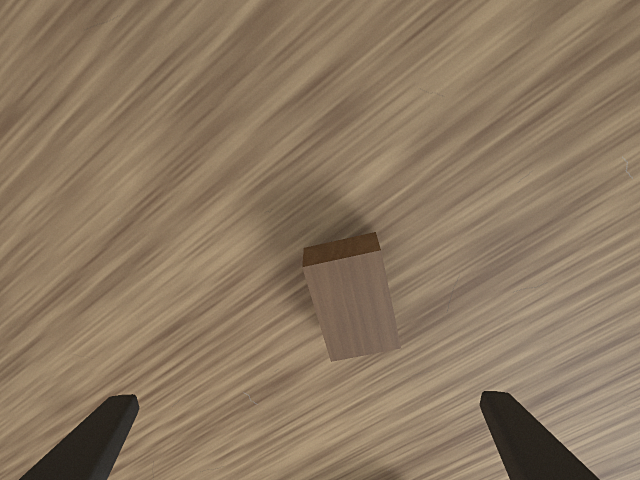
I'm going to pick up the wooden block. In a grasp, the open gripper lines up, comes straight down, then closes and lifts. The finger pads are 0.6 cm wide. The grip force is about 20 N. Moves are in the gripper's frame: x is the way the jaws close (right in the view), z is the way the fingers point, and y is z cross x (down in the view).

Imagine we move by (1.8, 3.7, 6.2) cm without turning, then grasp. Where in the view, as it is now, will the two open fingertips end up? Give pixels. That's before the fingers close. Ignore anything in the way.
(260, 349) and (457, 347)

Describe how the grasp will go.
A finger catches its edge, and pushes it aside.

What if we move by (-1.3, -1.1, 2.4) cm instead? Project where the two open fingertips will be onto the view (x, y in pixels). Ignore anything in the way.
(117, 302) and (408, 299)

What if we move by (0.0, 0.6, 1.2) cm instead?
(160, 384) and (461, 381)

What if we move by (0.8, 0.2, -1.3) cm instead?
(156, 461) and (542, 457)

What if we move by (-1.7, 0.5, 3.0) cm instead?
(123, 337) and (386, 334)

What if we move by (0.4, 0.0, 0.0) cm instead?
(153, 401) and (496, 398)
